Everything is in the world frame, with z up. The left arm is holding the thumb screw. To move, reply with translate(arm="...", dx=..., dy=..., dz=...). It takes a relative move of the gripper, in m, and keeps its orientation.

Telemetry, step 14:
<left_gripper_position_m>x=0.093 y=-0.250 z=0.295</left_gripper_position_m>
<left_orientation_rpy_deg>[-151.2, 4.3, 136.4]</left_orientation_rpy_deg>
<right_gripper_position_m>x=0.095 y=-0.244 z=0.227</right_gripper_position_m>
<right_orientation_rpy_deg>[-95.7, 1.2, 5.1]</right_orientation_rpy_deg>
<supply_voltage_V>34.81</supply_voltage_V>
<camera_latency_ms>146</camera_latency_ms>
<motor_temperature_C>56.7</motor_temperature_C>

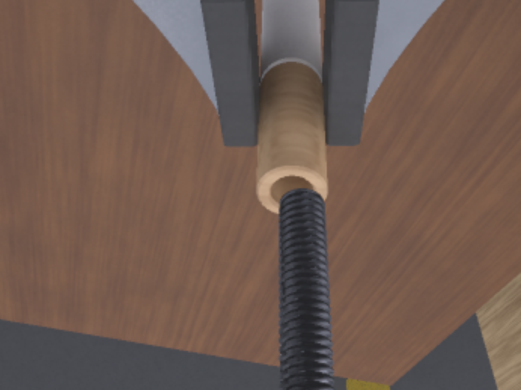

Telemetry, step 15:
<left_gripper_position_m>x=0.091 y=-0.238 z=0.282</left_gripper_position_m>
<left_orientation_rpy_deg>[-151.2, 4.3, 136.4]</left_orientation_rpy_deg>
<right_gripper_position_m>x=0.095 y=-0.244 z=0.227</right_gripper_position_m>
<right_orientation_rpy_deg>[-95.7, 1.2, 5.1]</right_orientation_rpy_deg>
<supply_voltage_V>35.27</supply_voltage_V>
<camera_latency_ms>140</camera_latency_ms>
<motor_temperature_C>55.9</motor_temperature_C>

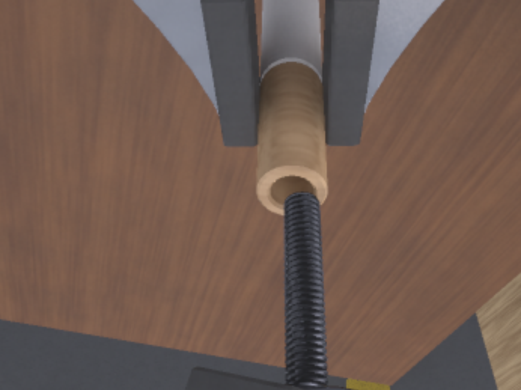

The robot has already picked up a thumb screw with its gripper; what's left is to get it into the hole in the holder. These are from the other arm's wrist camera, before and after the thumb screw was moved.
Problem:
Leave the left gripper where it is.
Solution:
translate(arm="left", dx=0.000, dy=0.000, dz=0.000)
